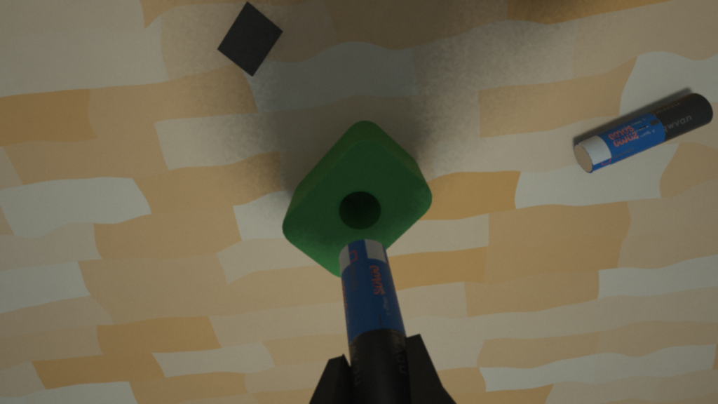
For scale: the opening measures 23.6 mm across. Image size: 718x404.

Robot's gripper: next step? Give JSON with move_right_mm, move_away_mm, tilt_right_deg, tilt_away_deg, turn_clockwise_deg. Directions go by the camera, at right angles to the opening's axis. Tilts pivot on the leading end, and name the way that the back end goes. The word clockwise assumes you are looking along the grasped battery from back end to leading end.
{"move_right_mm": -0.6, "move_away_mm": 1.2, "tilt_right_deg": -6, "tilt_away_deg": -16, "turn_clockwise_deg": 0}

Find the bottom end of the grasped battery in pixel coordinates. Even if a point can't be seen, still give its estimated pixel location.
[362, 255]

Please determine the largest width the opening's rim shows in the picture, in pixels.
42 px

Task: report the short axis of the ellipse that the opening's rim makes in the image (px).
38 px

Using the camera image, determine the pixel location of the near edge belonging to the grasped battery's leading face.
[362, 238]

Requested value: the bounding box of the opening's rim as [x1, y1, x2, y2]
[338, 192, 381, 231]

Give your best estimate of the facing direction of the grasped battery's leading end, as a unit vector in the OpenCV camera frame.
[-0.12, -0.63, 0.77]

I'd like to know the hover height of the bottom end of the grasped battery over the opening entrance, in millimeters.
48 mm

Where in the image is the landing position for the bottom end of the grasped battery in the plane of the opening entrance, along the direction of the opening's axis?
[360, 210]
